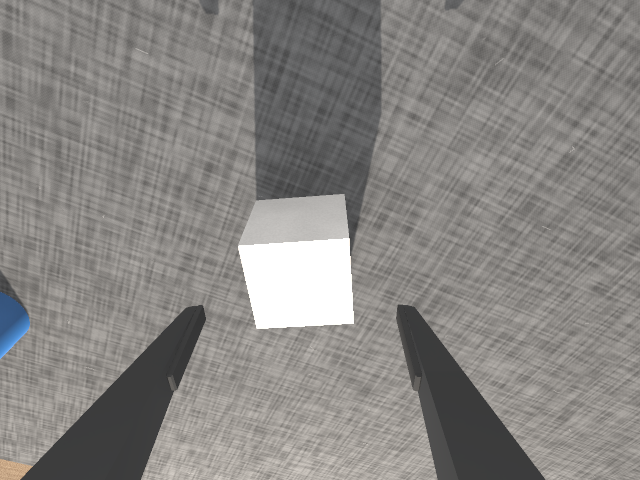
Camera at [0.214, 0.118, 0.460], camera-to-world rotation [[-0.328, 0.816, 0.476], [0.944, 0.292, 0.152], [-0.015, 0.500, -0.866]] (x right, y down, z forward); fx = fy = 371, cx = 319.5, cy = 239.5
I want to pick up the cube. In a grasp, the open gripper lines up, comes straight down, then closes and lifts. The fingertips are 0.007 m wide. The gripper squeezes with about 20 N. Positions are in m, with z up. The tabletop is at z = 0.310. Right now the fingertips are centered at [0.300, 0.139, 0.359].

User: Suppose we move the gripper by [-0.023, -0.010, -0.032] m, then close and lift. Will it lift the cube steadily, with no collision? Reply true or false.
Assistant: false

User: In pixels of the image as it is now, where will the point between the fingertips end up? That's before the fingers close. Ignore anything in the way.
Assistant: [298, 208]

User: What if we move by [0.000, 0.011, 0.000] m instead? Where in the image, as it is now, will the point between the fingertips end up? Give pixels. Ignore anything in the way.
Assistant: [329, 319]

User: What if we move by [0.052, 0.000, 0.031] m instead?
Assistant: [249, 478]

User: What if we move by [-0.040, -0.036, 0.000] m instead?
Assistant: [224, 178]

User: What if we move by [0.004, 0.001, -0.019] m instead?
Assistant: [301, 287]

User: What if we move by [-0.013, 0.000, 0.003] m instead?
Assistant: [311, 288]

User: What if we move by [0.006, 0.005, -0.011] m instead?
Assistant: [309, 306]
